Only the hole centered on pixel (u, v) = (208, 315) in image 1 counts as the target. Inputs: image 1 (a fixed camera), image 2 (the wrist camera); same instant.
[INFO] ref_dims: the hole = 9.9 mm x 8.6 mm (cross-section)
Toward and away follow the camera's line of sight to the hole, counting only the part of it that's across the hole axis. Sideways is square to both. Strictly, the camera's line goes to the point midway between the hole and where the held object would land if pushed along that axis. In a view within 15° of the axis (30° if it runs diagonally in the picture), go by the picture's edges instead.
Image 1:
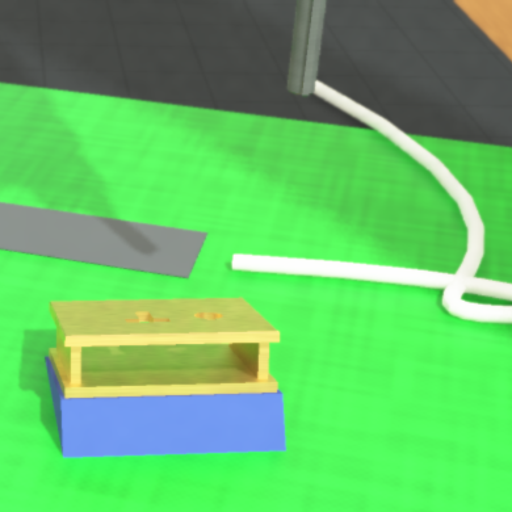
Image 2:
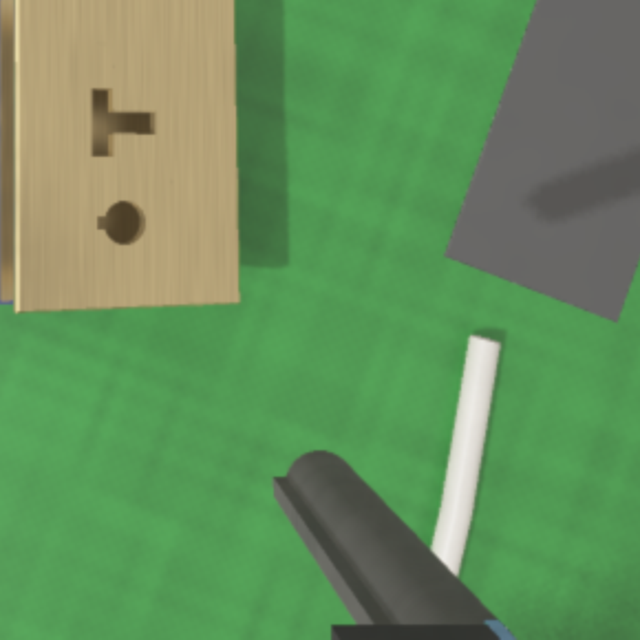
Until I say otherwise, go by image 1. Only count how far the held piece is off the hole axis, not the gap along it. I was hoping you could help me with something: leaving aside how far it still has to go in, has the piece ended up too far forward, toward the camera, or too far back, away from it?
back
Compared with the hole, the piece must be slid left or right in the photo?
Left
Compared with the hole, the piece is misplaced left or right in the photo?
Right
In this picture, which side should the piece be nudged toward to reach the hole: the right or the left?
It should be nudged toward the left.
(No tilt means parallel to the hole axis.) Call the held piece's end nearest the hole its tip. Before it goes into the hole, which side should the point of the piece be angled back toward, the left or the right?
It should be angled back toward the right.
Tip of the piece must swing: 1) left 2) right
2
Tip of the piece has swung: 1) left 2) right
1
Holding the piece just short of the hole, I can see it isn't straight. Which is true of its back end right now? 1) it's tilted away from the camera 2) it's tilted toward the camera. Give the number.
2
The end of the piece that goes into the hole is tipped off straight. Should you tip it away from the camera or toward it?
toward
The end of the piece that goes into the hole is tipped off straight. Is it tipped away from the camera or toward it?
away
